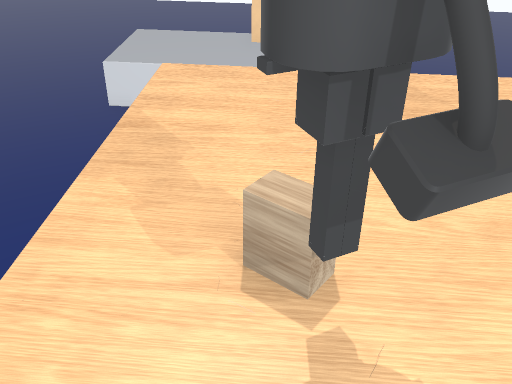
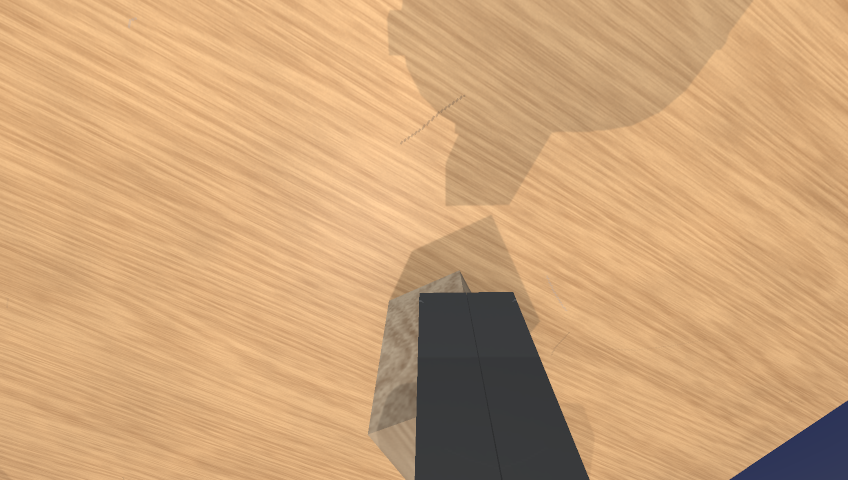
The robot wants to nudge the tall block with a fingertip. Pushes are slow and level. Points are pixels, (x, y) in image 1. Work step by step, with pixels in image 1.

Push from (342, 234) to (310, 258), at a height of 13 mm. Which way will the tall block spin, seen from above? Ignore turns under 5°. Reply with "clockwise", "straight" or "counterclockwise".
Center of mass: (290, 232)
Looking along the push, its line passes 13 mm left of the center of mass.
Pushing on the left turns it clockwise.
Answer: clockwise
